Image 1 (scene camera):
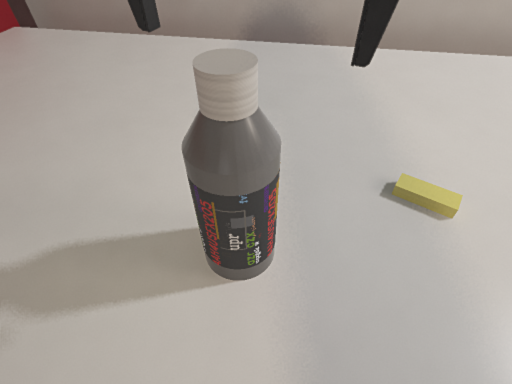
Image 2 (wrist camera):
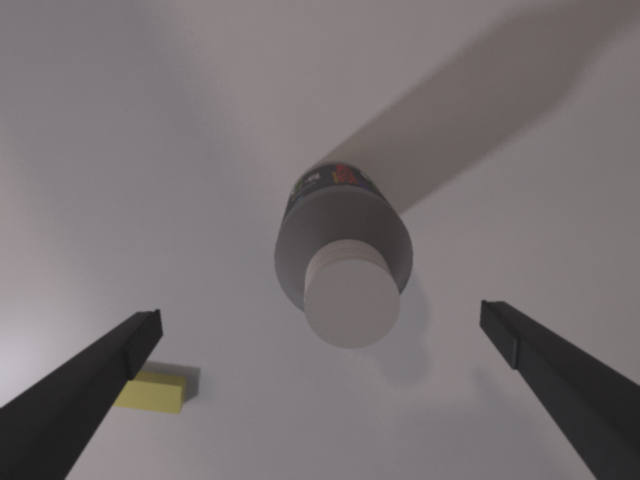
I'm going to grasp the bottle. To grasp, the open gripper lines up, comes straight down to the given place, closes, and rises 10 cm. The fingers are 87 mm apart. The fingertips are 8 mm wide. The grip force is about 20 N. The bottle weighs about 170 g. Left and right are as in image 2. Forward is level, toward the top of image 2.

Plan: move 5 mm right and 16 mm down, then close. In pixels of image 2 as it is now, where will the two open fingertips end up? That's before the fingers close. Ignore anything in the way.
(193, 297) and (477, 289)

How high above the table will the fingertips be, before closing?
132 mm

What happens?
It's held firmly, and lifts cleanly.
